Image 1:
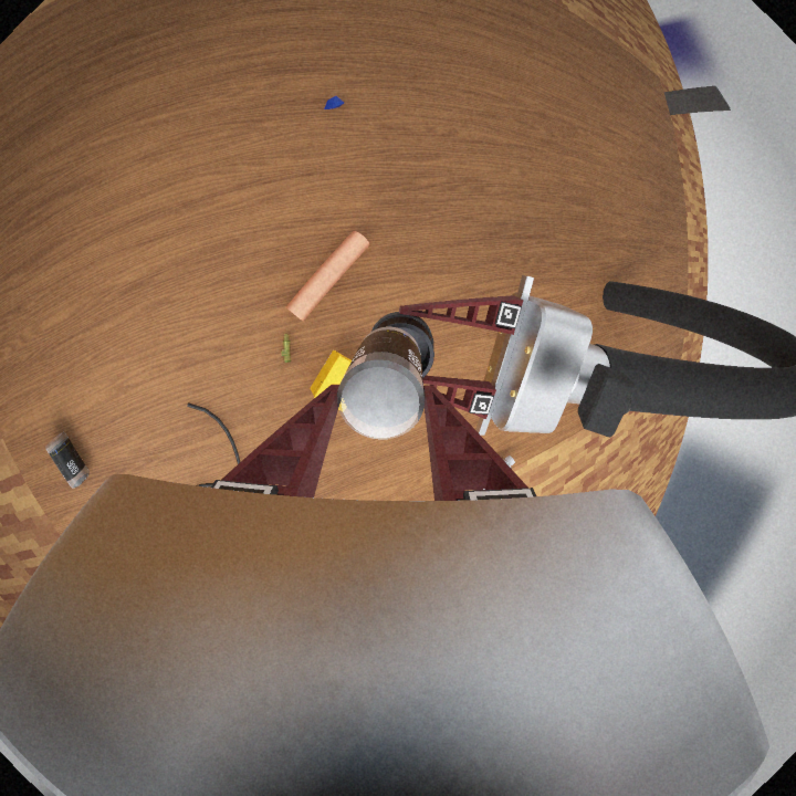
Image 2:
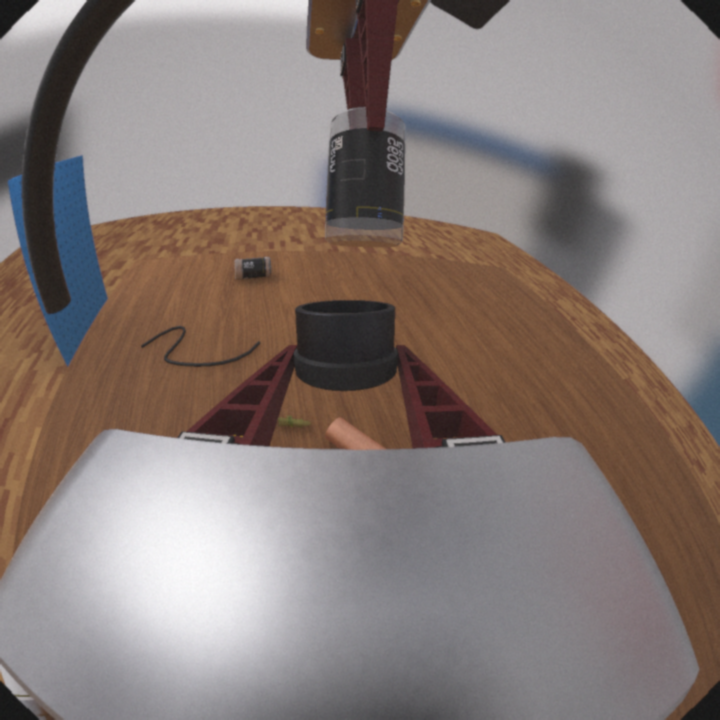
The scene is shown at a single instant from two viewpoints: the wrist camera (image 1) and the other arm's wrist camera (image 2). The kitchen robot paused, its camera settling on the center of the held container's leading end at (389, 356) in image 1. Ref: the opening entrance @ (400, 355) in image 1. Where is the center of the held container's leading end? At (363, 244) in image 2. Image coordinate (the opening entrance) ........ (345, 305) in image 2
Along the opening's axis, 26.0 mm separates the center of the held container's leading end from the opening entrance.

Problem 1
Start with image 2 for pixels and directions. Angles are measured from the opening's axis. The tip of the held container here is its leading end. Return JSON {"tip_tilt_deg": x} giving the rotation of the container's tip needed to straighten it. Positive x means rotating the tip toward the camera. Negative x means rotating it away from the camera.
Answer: {"tip_tilt_deg": -2}
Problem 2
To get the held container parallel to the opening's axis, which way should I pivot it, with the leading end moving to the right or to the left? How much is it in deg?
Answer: 2° right
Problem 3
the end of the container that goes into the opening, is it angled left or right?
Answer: left
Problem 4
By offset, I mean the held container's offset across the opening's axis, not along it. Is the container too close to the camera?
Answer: No.
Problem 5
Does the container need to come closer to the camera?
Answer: Yes.
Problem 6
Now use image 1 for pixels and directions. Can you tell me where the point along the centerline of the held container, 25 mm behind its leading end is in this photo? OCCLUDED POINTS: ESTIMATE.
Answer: (386, 372)
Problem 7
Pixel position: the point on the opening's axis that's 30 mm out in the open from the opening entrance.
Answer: (400, 374)
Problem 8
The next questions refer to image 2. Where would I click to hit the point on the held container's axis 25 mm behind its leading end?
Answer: (365, 189)
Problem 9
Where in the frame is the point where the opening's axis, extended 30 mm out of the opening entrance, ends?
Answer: (344, 233)
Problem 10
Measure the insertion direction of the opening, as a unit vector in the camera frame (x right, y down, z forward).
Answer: [0.00, 0.95, 0.32]
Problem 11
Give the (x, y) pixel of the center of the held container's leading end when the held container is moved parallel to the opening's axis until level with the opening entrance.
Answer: (363, 303)
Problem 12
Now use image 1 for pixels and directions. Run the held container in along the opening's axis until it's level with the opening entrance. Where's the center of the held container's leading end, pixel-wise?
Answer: (390, 342)
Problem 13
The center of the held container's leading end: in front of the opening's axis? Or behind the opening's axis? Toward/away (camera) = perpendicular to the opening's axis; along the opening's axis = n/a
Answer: in front
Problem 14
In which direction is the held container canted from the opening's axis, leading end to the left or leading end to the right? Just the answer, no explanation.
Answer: right
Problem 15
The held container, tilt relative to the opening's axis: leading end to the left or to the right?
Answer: right
